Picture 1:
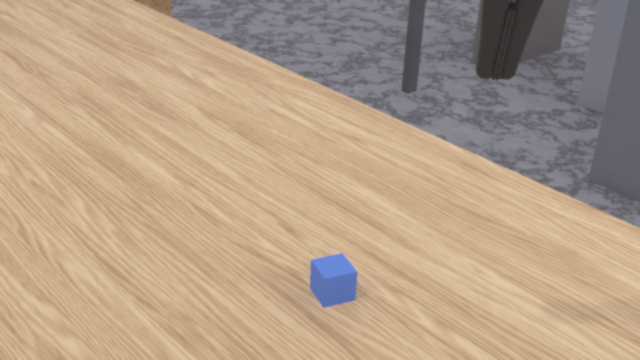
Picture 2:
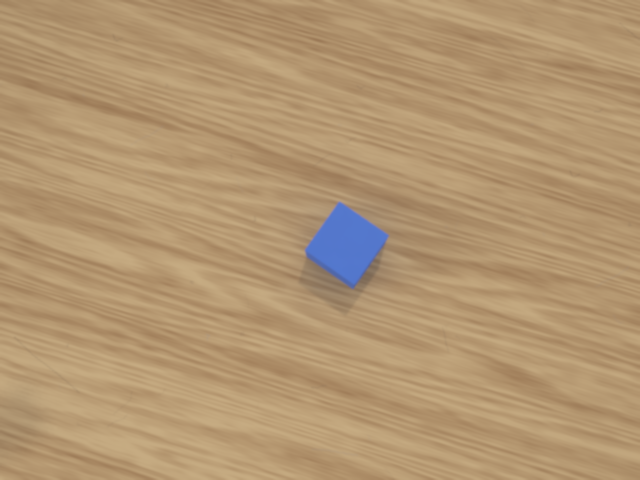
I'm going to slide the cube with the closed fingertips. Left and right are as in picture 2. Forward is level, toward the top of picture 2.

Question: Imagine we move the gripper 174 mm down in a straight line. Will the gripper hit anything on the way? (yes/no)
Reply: yes
